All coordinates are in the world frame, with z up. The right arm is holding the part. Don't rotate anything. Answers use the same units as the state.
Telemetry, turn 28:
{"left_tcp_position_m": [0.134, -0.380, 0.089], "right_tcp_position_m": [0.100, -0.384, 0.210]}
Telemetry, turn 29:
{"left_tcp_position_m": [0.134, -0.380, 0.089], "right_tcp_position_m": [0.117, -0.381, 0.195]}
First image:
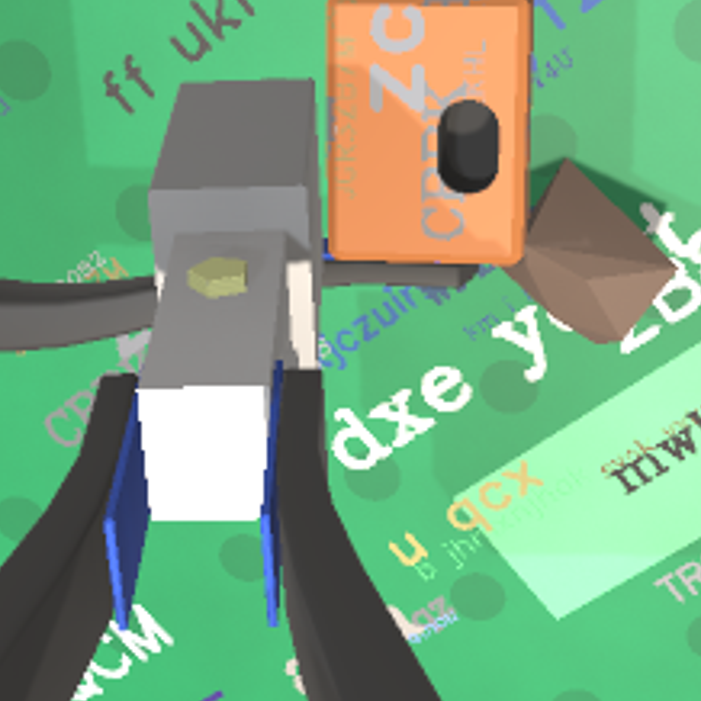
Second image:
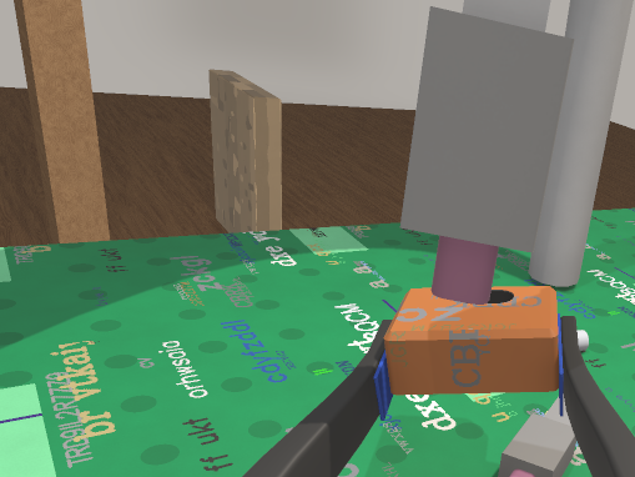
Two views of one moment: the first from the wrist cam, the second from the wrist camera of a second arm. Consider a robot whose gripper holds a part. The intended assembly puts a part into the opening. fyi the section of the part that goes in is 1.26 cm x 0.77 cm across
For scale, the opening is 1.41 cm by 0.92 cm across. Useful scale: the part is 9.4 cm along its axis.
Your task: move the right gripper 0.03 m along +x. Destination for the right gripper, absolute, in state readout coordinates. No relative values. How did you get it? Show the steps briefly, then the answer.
Now at [0.117, -0.381, 0.195]
Move by [0.030, 0.000, 0.000]
x: 0.117 + 0.030 = 0.147
y: -0.381 + 0.000 = -0.381
z: 0.195 + 0.000 = 0.195
So: [0.147, -0.381, 0.195]
